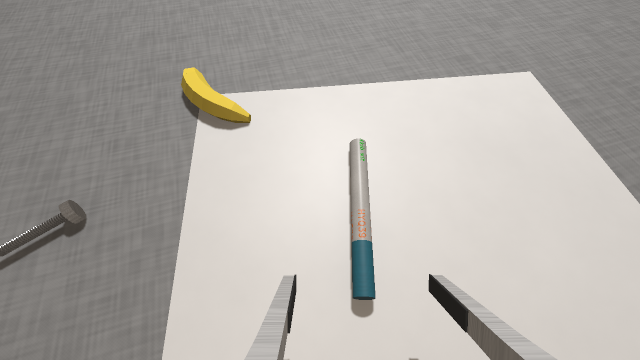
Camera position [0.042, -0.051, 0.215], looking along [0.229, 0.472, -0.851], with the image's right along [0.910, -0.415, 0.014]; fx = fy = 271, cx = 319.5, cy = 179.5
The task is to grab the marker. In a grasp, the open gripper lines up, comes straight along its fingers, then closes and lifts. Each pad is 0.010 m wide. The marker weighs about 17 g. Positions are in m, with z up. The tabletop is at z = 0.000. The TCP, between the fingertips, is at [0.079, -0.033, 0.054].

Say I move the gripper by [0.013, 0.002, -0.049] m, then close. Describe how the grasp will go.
It's held firmly, and lifts cleanly.

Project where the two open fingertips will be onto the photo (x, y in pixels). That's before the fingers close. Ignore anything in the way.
[315, 286] and [417, 285]

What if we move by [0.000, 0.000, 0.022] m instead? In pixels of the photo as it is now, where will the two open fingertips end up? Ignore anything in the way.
[293, 273] and [444, 273]

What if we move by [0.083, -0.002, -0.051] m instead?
[398, 252] and [492, 252]

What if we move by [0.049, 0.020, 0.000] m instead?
[356, 219] and [472, 219]

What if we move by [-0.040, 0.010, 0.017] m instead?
[212, 292] and [363, 291]
